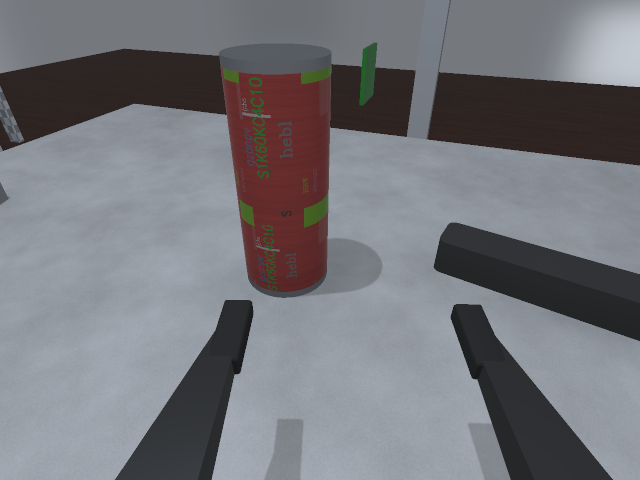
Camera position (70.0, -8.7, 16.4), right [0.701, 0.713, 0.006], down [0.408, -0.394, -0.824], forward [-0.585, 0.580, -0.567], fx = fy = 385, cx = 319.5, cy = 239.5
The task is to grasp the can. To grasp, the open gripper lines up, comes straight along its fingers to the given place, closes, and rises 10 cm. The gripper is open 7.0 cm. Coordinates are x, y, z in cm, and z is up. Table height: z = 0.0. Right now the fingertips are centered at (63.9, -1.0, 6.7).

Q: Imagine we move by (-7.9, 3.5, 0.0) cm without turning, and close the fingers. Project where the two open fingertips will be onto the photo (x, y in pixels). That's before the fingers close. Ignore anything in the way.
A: (216, 197) and (349, 199)

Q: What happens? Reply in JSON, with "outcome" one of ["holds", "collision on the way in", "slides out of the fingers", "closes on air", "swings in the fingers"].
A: {"outcome": "slides out of the fingers"}
